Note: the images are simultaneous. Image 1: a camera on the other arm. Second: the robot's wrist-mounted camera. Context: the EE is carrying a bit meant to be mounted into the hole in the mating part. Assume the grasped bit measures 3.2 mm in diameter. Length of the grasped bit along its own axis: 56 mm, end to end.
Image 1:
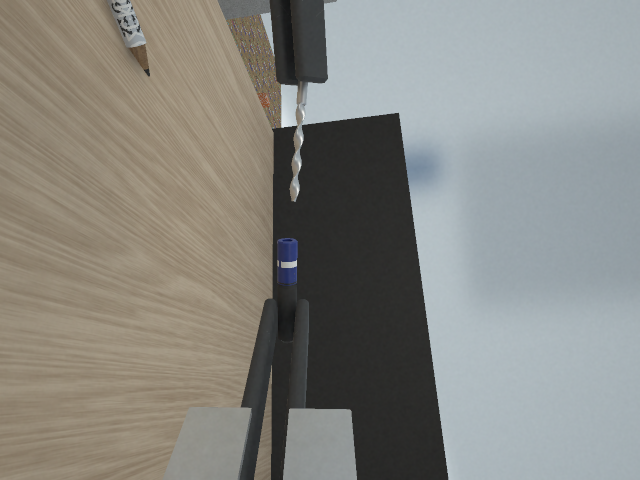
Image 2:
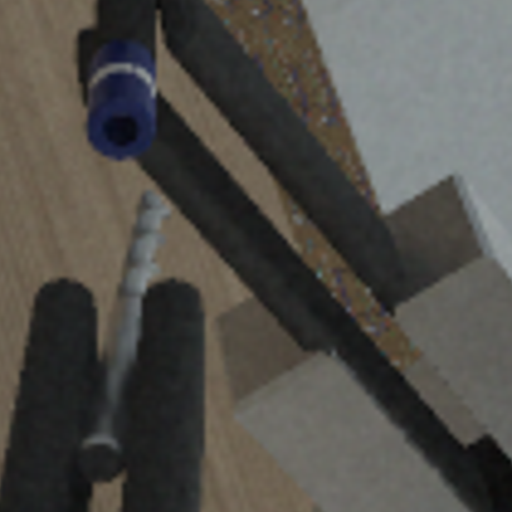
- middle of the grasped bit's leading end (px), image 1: (293, 201)
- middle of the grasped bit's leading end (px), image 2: (155, 205)
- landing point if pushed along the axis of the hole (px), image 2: (155, 138)
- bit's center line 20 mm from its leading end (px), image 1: (298, 139)
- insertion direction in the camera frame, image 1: [-0.02, 0.97, 0.25]
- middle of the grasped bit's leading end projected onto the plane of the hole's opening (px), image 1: (293, 242)
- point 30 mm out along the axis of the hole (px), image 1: (287, 149)
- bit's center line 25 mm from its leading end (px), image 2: (135, 296)

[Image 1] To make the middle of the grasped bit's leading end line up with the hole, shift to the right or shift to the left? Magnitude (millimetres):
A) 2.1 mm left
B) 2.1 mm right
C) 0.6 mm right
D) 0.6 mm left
A
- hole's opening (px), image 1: (287, 240)

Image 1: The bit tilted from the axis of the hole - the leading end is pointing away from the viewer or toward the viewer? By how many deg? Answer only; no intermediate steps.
11.3° toward
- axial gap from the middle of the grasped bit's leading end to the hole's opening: 13.7 mm
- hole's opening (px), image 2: (120, 130)

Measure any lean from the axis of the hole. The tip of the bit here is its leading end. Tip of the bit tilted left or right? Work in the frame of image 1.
Left

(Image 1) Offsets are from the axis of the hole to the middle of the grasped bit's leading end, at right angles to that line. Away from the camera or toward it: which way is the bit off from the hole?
toward
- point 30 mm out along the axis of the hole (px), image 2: (114, 288)

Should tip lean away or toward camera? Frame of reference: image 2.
toward
